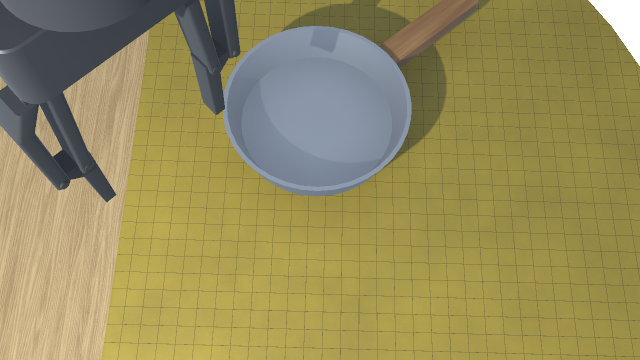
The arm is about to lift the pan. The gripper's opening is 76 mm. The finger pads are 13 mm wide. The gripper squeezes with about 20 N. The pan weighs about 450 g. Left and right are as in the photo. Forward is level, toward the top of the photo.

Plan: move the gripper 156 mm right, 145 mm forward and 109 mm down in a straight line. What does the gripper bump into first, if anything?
Nothing
